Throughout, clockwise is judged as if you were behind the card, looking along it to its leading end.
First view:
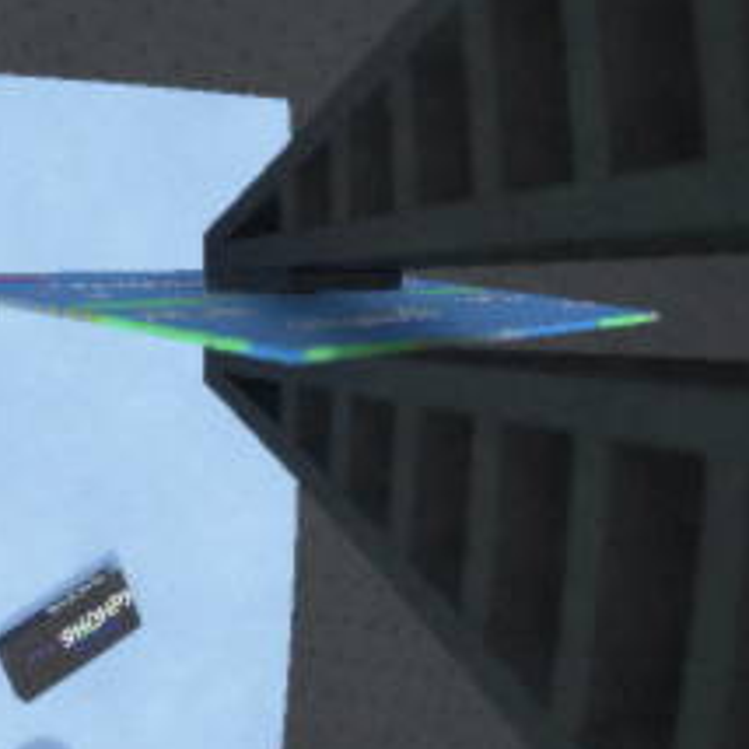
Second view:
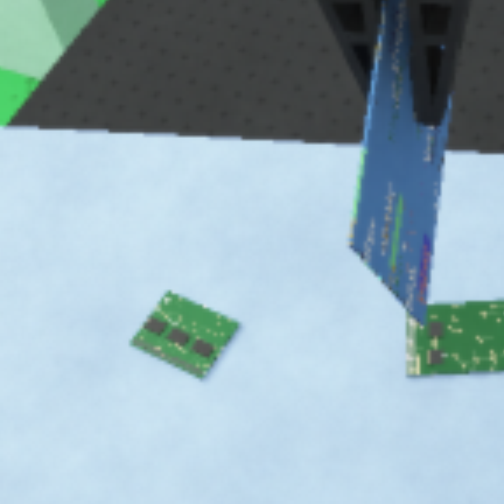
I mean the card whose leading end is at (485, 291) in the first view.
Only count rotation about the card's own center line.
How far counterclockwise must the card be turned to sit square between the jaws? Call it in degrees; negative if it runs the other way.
7

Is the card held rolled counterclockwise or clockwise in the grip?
clockwise
